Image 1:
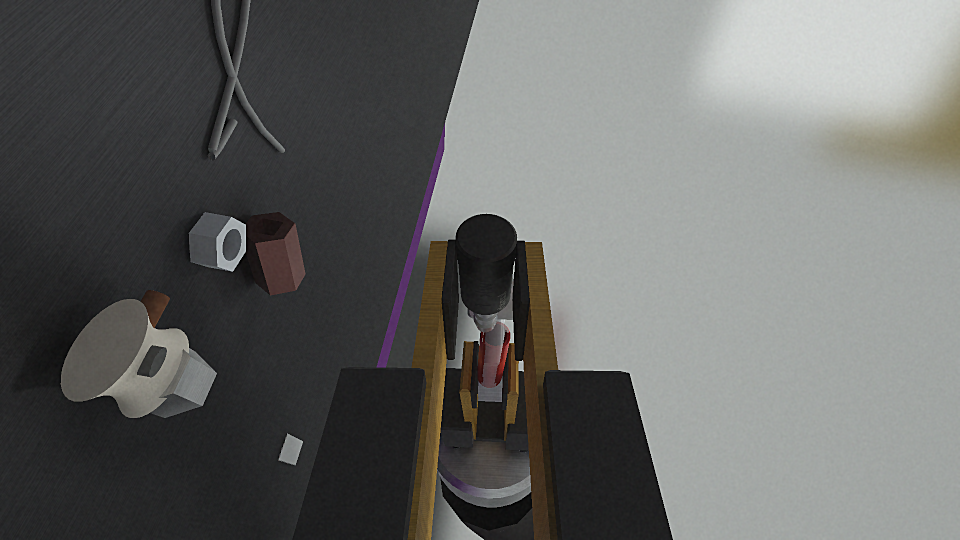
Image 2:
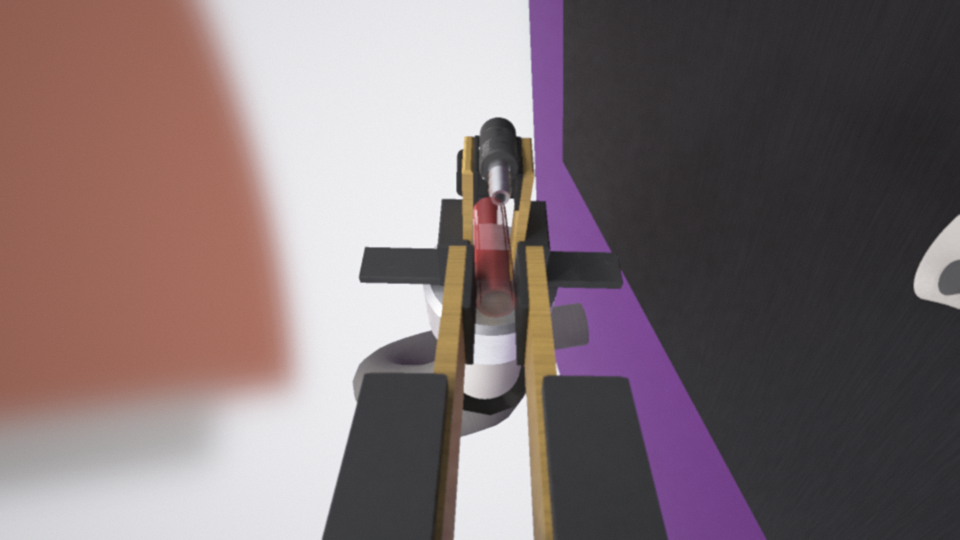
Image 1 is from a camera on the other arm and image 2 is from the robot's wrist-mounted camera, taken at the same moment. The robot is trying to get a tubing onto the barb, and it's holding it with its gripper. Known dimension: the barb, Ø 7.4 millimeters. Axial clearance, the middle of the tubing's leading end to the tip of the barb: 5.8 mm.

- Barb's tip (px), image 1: (485, 324)
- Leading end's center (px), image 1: (495, 334)
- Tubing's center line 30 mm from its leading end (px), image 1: (490, 367)
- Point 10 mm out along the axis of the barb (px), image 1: (485, 337)
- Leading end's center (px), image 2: (489, 210)
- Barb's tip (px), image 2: (500, 198)
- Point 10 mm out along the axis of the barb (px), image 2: (501, 216)
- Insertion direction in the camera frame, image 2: [0.01, -0.67, 0.74]
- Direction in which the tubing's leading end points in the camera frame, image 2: [-0.02, -0.65, 0.76]
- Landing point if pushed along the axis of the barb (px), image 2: (489, 200)
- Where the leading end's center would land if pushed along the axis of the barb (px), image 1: (495, 326)
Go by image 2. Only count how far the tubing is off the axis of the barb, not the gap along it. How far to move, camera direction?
0.6 mm toward the camera.
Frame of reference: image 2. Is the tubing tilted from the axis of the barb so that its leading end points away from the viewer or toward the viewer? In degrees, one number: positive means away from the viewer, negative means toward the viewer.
1
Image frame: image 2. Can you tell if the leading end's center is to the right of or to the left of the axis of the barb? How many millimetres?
Left, 3.4 mm
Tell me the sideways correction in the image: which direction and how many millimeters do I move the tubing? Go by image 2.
Right, 3.4 mm
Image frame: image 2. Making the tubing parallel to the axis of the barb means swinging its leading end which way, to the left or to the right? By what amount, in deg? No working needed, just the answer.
Right, 2°
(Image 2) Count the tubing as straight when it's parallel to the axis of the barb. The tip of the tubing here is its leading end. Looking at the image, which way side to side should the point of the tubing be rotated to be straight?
Right
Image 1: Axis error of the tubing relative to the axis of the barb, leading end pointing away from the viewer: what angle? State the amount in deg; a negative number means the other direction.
-1
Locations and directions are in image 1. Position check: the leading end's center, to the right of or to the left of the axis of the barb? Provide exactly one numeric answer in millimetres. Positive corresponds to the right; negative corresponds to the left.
3.3
